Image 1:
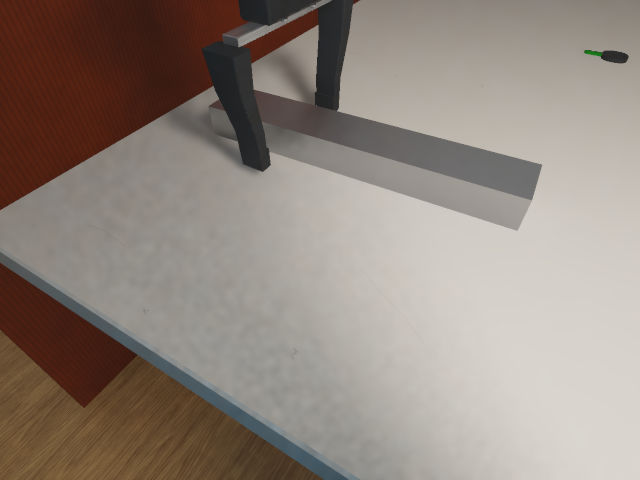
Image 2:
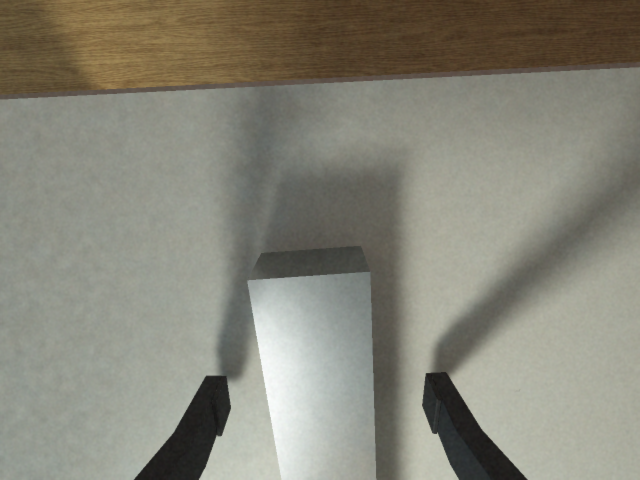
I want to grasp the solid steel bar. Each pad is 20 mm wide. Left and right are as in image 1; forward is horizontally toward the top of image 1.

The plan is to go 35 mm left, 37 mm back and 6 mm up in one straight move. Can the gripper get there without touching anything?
No
